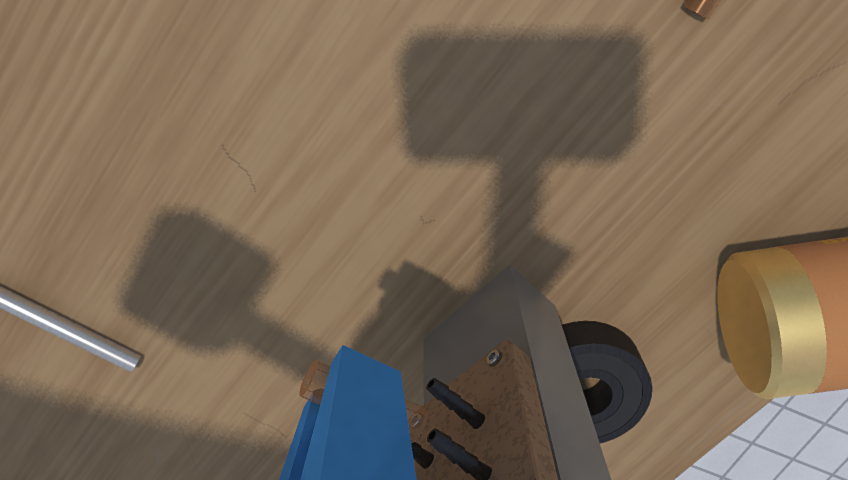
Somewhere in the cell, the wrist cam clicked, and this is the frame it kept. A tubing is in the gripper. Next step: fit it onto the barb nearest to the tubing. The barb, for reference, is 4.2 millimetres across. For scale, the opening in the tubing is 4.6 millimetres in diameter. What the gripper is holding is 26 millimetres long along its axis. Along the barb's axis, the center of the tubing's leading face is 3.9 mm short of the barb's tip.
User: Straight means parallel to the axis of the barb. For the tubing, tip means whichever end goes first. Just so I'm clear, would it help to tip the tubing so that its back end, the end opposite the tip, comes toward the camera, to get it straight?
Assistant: Yes

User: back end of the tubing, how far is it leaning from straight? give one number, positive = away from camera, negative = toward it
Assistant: +4.4°

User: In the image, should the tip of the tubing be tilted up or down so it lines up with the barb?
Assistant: down

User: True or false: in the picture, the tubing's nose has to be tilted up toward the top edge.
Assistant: False
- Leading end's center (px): [418, 425]
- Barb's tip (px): [432, 435]
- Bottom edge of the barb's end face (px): [427, 441]
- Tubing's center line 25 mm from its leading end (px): [311, 379]
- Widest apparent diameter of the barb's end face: 16 px
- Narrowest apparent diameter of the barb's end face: 7 px
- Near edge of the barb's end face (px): [435, 437]
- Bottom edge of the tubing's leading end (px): [410, 443]
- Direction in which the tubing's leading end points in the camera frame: [0.85, 0.44, 0.28]
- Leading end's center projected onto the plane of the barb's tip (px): [431, 435]
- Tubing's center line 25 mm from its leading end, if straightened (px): [328, 357]
